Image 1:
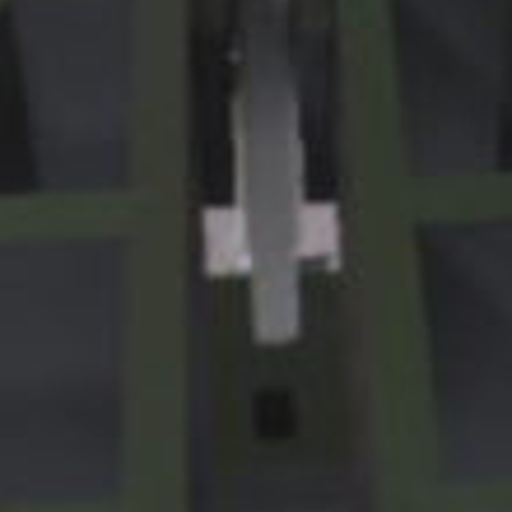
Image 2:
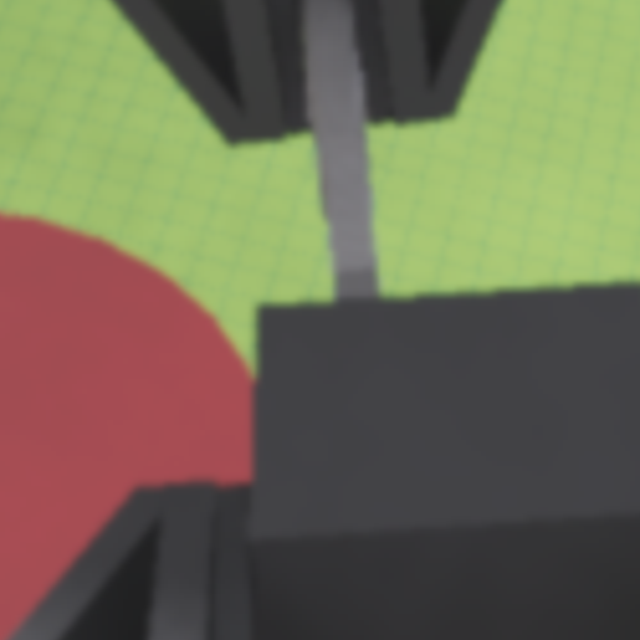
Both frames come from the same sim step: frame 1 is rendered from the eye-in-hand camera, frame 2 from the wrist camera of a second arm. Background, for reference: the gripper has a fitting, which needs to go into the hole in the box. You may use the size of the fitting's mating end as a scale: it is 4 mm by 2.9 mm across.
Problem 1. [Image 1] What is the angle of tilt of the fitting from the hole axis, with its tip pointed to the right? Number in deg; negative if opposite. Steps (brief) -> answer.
Tip at (275, 318)
20 mm back along its center line: (267, 133)
If it were straight, that would be at (284, 136)
The difference has a component of 17.4 px to the left
At about 15.91 px/mm, that's 17.4 / 15.91 = 1.1 mm
Its tail end leans asin(1.1 / 20) = 3° that way, so its tip points to the right
Final answer: +3
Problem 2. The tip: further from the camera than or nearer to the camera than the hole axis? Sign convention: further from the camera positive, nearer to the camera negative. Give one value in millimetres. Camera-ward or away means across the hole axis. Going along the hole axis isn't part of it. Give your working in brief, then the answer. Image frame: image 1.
Image 1: tip at (275, 318), hole at (274, 413)
Image 2: tip at (357, 293), hole at (358, 359)
Let g be the gap along the axis, d the offset away from image 1's camera, and s the offset to the right in image 1
s ≈ -0.3 mm
In image 1 it looks 6.4 mm out along the axis: 0.53 g + 0.85 d = 6.4
In image 2 it looks 4.0 mm out along the axis: 0.63 g - 0.76 d + 0.14 s = 4.0
Solving: g = 8.8 mm, d = 2.0 mm
Final answer: +2.0
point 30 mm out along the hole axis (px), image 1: (288, 149)
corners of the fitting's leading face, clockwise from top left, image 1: (251, 296), (293, 293), (298, 341), (256, 344)
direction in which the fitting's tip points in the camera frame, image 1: [0.01, 0.70, 0.72]
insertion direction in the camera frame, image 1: [-0.05, 0.69, 0.72]
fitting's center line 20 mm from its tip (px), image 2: (337, 113)
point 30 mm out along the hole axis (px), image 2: (350, 71)
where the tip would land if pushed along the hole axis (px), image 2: (360, 387)
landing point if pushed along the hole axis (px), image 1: (271, 388)
